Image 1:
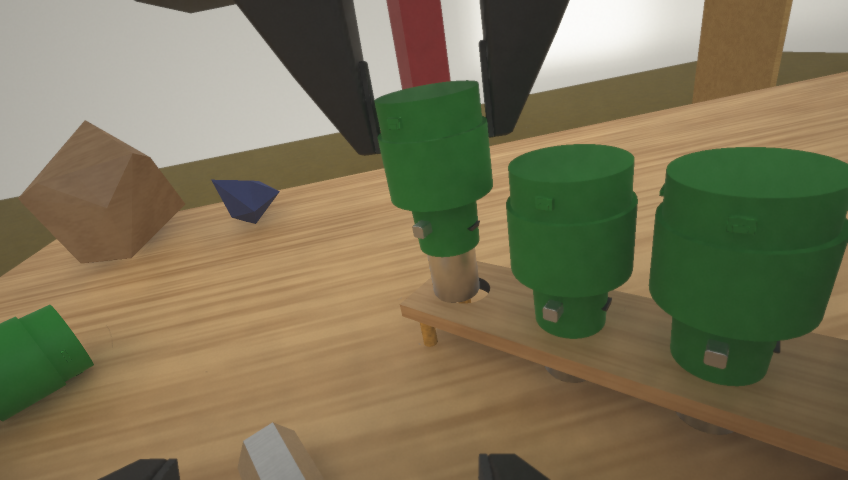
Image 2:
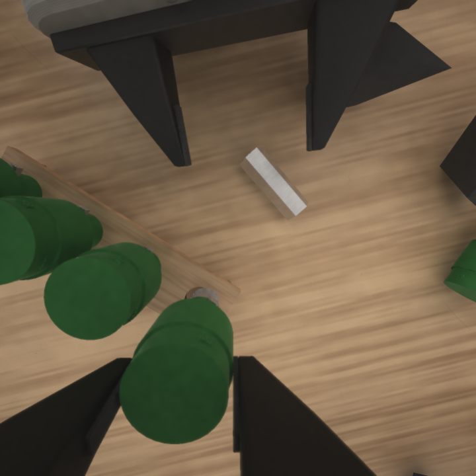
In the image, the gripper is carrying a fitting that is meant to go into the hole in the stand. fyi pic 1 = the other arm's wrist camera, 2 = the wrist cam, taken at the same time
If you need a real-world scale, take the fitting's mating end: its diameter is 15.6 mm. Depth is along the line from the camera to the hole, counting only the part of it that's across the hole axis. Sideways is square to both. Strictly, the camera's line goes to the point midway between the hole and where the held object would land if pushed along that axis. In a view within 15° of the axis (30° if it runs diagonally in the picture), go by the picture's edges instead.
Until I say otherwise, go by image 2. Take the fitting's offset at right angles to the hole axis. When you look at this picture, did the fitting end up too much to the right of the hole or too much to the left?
right
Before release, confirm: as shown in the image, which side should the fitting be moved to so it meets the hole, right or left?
Left
